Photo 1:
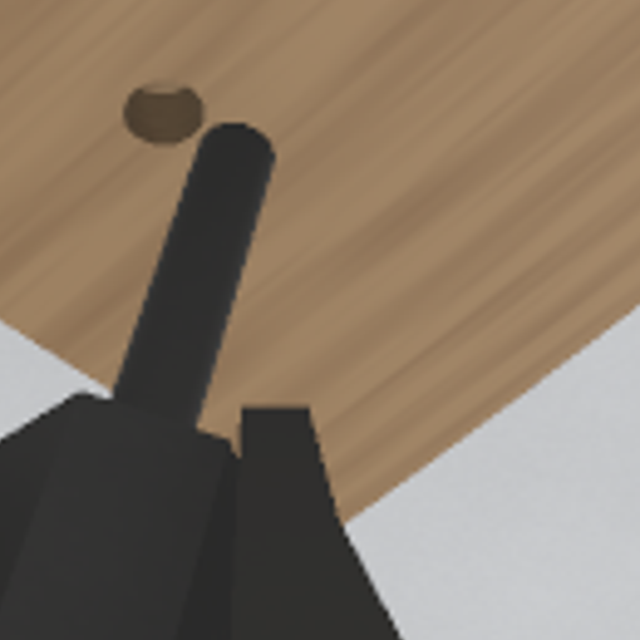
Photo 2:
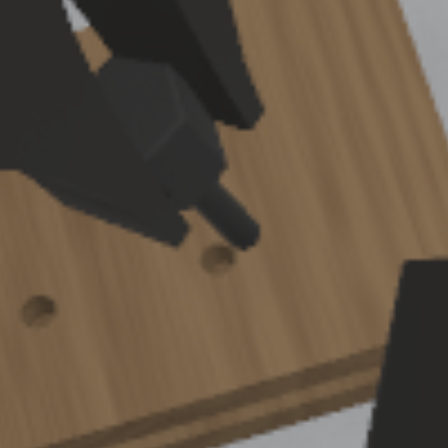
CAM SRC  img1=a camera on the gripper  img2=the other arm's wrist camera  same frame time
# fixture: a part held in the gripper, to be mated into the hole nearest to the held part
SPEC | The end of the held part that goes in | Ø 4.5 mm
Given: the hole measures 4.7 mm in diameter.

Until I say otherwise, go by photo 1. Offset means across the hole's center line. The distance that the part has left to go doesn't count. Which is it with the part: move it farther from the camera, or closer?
Move it closer to the camera, 1.9 mm.
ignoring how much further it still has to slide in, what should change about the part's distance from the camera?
make it closer
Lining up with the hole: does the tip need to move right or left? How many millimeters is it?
left, 4.0 mm
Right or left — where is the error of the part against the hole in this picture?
Right
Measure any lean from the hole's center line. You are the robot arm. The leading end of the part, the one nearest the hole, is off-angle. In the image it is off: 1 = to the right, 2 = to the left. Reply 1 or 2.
1
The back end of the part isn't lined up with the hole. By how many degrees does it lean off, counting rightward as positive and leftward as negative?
-14°
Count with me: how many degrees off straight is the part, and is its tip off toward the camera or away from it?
2 degrees, away from the camera.
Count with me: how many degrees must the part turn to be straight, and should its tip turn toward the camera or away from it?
2 degrees, toward the camera.
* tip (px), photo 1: (236, 153)
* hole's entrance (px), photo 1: (163, 113)
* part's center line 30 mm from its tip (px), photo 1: (115, 529)
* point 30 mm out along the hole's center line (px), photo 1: (181, 499)
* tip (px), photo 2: (243, 233)
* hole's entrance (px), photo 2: (218, 259)
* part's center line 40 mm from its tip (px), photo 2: (137, 121)
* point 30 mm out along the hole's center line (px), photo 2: (175, 134)
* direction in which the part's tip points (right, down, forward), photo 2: [0.16, 0.24, 0.96]
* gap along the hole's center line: 1.8 mm
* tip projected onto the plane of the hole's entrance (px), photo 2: (245, 240)
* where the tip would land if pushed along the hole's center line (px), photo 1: (234, 135)
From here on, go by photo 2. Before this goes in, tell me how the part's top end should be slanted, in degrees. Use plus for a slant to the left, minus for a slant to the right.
-11°
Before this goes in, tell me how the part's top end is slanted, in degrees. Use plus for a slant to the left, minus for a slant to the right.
+11°
